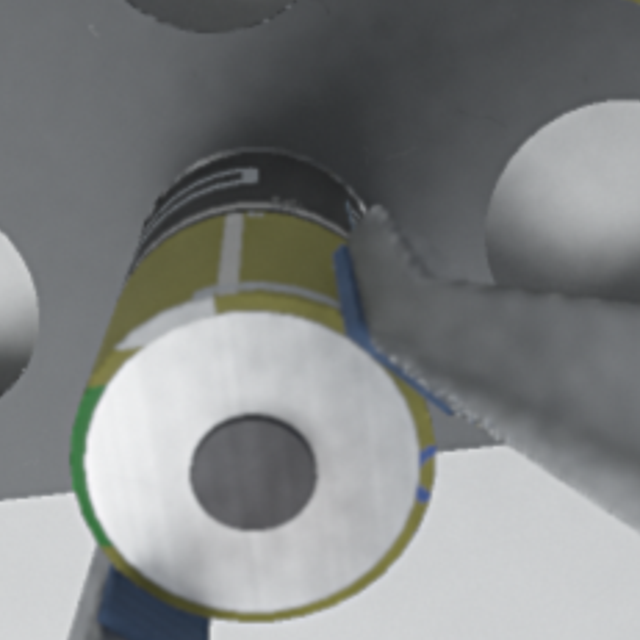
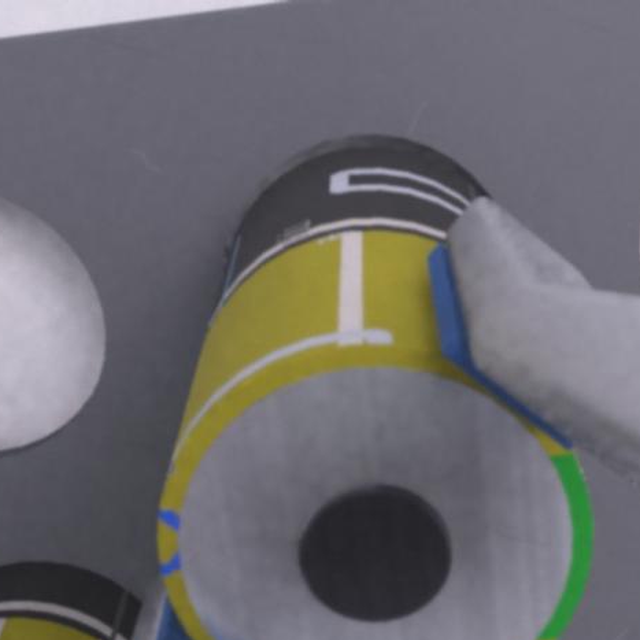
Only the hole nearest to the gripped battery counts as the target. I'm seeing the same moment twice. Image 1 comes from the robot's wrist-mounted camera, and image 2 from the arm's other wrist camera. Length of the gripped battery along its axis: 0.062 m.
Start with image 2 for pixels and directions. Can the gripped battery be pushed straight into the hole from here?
Yes. It's lined up and straight, so guide it straight in.
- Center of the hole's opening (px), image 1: [258, 269]
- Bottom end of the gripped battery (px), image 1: [258, 274]
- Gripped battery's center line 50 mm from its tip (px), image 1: [254, 421]
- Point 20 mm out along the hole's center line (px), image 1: [257, 316]
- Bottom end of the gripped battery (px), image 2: [369, 291]
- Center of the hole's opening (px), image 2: [369, 281]
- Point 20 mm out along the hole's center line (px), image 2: [370, 340]
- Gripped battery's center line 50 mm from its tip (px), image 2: [373, 486]
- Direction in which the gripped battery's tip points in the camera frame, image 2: [0.00, -0.45, 0.89]
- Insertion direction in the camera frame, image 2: [0.00, -0.44, 0.90]
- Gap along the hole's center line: 3.1 mm
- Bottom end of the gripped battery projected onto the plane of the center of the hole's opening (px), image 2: [369, 283]
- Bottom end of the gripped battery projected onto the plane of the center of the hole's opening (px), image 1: [258, 267]
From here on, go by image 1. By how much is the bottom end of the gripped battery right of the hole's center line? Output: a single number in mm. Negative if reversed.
0.0
